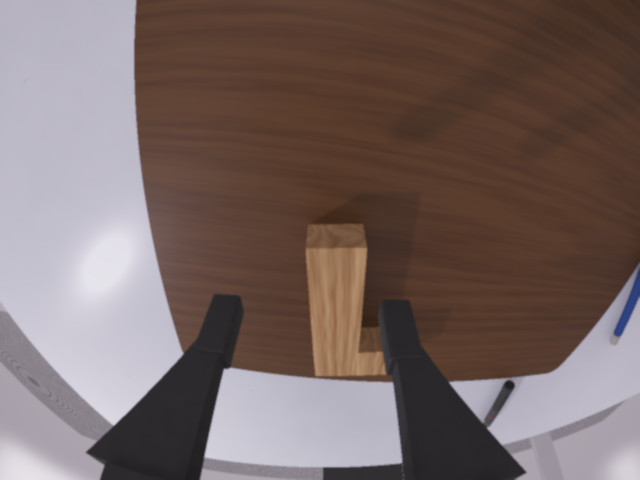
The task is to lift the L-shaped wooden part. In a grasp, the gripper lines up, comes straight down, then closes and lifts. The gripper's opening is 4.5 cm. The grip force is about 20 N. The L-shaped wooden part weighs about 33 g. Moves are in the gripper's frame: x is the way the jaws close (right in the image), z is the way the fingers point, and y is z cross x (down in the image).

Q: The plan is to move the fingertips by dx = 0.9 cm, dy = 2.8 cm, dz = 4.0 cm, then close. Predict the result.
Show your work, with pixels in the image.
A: Open fingertips: [286, 286] and [379, 288]
Their height above the table: 0.8 cm
Way in: clear.
The fingers overlap it by 1.0 cm from their tips.
Width at the pads: 2.3 cm
Once gripped, the pads press on it head-on.
Weight: about 33 g
Center of mass: [348, 323], 2.6 cm horizontally from the middle of where it's gripped
The pads can hold that.
Answer: It's held firmly, and lifts cleanly.

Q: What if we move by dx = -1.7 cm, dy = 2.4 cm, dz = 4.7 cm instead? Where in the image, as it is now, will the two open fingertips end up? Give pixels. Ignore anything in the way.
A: [236, 268] and [326, 271]

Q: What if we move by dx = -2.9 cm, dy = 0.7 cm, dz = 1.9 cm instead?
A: [187, 278] and [295, 283]

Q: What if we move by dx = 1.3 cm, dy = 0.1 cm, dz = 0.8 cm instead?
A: [283, 292] and [411, 294]

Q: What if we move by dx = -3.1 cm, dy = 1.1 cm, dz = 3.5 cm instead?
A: [197, 263] and [294, 267]
